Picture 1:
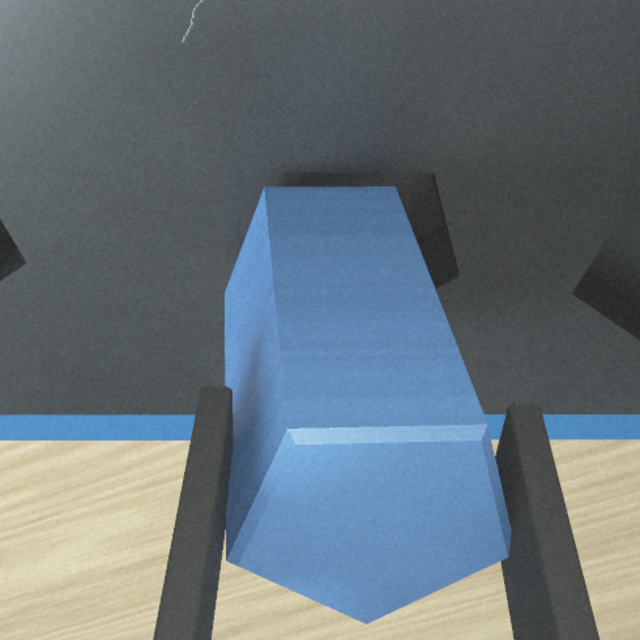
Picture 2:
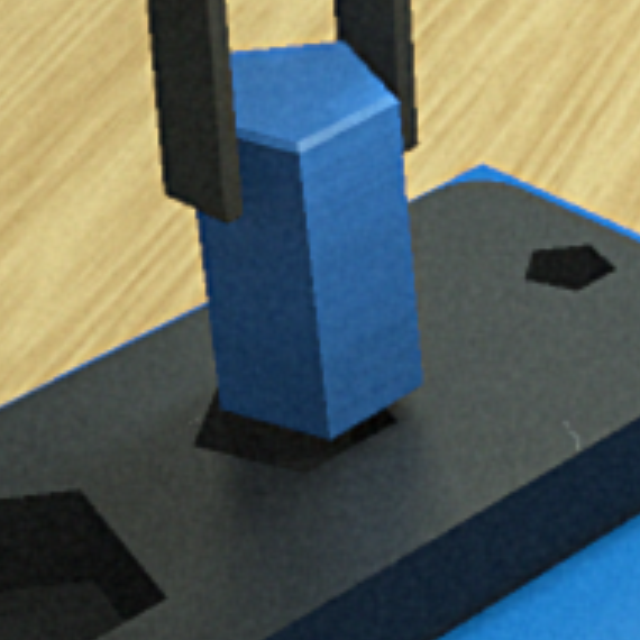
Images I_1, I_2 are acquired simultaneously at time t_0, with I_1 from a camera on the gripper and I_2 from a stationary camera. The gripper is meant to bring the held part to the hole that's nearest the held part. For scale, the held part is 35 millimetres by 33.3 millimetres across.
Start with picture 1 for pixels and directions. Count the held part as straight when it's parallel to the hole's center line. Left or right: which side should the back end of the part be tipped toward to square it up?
Left
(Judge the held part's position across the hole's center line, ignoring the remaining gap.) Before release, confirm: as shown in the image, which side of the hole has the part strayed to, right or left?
Left
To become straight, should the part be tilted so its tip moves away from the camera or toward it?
It should be tilted so its tip moves toward the camera.
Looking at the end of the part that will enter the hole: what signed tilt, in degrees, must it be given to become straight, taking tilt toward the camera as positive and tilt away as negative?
2°
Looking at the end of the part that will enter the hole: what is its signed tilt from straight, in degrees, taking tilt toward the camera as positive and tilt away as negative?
-2°
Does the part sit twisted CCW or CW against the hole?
It sits twisted 2° CW.
